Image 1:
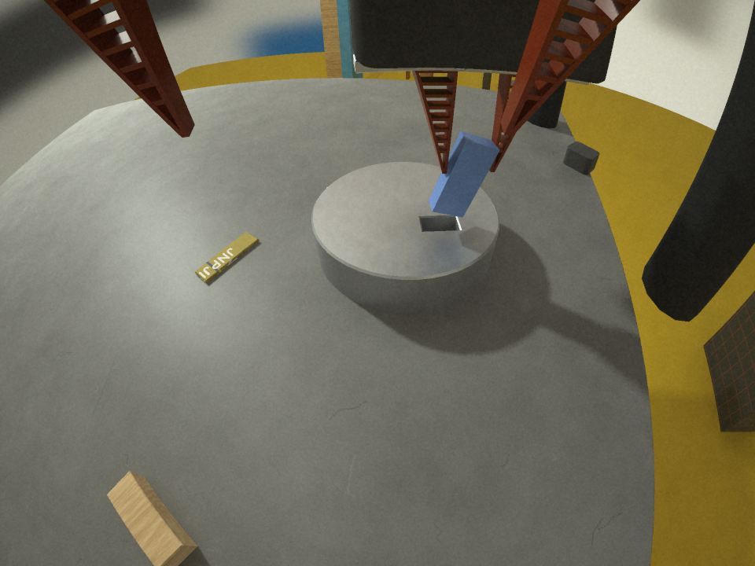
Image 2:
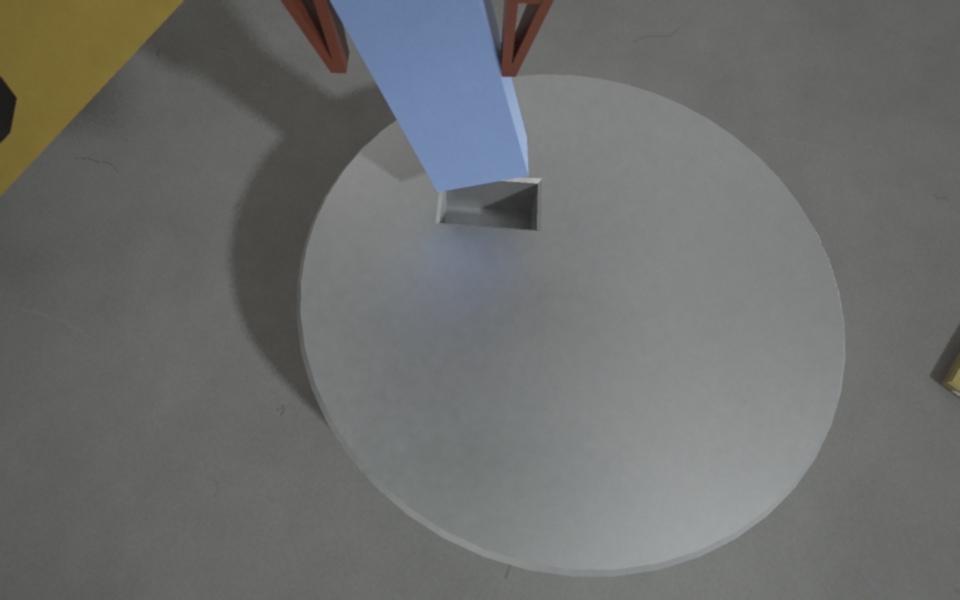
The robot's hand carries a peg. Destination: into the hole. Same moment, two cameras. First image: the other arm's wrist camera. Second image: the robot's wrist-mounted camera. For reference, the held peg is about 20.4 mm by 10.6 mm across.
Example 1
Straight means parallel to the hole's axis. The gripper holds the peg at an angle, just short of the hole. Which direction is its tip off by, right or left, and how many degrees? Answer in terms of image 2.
Right, 17.3 degrees
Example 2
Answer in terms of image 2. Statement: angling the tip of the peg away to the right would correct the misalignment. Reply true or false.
false
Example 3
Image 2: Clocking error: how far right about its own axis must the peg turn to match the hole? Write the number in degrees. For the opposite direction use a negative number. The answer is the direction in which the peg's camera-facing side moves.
-3.7
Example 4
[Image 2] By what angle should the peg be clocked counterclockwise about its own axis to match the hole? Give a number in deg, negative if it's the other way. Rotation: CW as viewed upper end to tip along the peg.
-3.7
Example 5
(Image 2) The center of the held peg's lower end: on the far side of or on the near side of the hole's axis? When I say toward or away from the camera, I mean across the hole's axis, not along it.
Far side
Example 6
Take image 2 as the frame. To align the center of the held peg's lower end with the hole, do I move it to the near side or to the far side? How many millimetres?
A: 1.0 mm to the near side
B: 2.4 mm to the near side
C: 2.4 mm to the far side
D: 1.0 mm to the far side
A
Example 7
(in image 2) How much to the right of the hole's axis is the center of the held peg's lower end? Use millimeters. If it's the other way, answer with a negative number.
-2.3
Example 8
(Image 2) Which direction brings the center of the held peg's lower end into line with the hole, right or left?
Right
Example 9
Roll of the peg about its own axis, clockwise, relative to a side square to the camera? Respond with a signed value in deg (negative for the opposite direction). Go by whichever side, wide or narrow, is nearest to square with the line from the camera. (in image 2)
17.1
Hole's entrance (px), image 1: (439, 223)
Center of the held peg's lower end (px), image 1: (445, 209)
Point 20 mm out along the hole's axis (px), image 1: (442, 196)
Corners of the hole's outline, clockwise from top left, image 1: (420, 216), (455, 215), (460, 229), (422, 230)
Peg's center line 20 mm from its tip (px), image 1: (459, 182)
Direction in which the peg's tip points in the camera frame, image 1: [-0.27, 0.63, 0.73]
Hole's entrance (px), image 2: (489, 200)
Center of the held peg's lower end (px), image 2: (482, 164)
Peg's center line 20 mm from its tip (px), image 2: (453, 92)
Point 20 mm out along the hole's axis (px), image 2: (494, 142)
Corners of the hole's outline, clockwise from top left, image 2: (444, 174), (538, 181), (537, 227), (439, 220)
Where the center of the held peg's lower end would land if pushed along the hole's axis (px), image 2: (480, 196)
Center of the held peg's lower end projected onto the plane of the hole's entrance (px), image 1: (443, 223)
